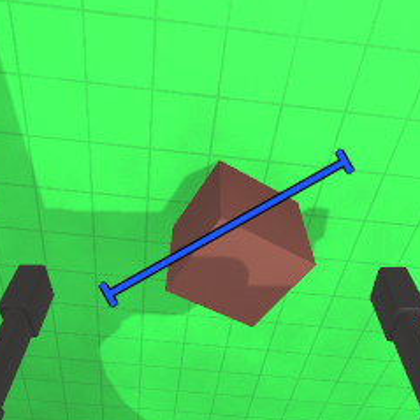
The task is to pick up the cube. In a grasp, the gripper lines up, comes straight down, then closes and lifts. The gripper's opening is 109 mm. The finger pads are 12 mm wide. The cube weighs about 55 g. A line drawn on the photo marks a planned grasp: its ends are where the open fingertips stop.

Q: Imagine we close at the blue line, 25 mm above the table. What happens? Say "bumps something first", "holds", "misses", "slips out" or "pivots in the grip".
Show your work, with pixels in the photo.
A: Open fingertips: (108, 294) and (344, 161)
Way in: clear.
The fingers overlap it by 14 mm from their tips.
Width at the pads: 44 mm
Once gripped, the pads press on it about 10° from head-on.
Weight: about 55 g
Center of mass: (235, 243), 13 mm horizontally from the middle of where it's gripped
The pads can hold that.
Answer: holds
